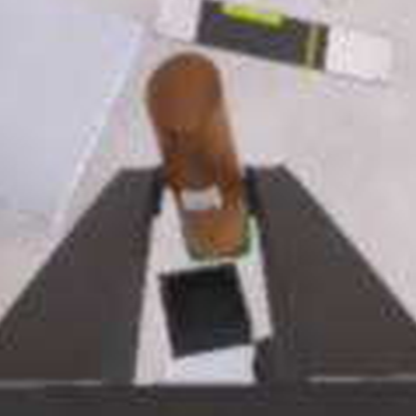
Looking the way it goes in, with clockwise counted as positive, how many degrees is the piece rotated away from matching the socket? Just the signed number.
+10.6
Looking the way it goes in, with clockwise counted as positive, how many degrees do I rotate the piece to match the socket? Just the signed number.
-10.6
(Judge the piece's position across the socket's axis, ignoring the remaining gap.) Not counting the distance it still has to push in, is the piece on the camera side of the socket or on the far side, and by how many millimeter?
On the far side, 3 mm.
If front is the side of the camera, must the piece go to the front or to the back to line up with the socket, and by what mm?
To the front, 3 mm.
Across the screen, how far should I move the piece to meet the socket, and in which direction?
4 mm to the left
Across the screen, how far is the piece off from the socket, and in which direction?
4 mm to the right
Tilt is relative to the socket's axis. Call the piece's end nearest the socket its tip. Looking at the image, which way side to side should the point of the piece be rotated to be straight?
Left
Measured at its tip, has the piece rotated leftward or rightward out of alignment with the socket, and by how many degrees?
Rightward, 8.8°
